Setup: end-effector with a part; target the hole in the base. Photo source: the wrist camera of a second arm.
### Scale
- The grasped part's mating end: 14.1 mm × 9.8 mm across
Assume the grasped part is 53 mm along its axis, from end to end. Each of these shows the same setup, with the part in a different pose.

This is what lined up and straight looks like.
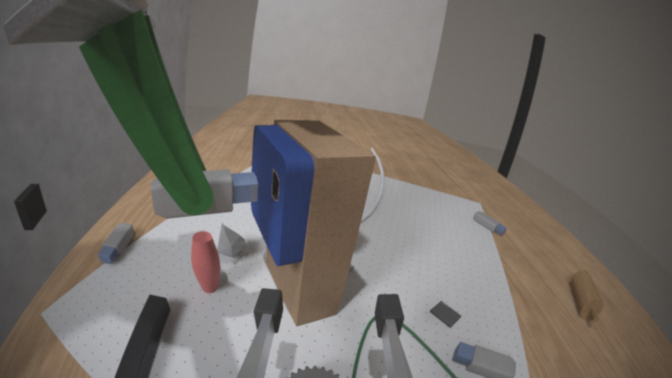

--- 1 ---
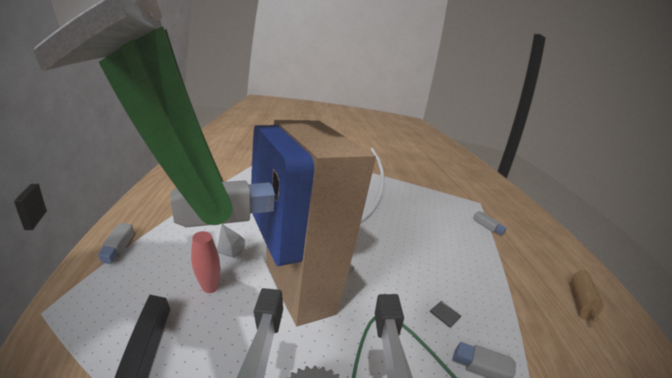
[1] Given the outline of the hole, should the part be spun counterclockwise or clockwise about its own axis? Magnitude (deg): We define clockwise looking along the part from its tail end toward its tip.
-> 0°

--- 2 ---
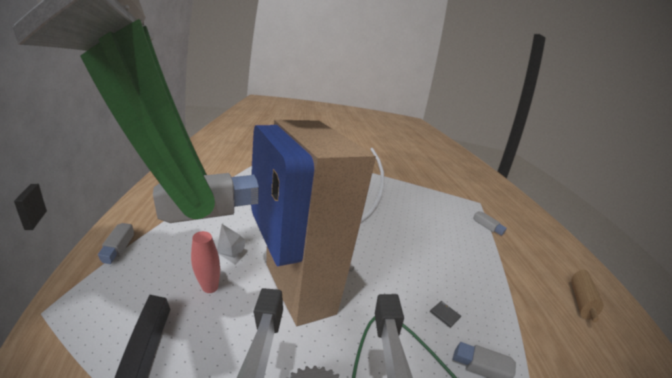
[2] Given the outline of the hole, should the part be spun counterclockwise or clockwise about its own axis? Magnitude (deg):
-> Counterclockwise, 1°

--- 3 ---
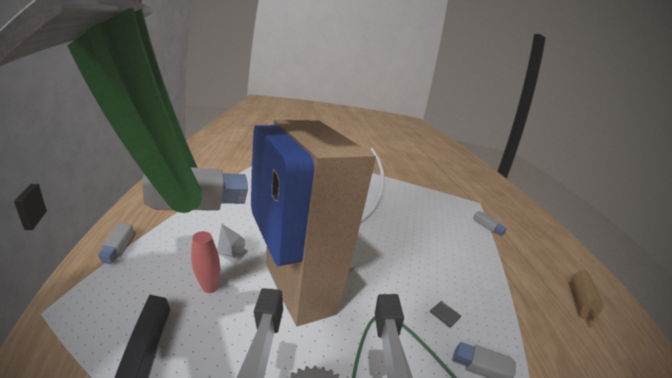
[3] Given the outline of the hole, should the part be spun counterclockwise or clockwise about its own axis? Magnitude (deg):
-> Counterclockwise, 12°

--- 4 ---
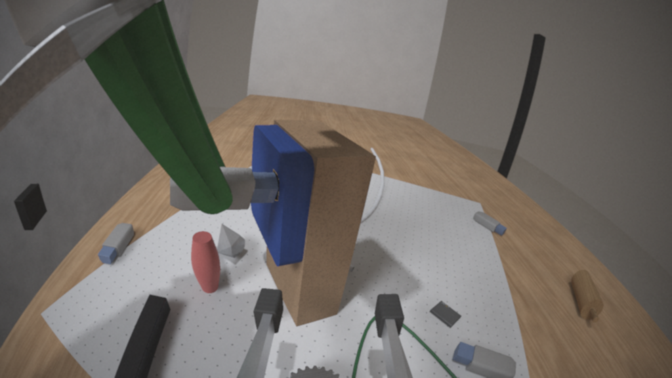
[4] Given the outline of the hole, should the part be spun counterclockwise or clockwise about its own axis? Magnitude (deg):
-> Counterclockwise, 17°
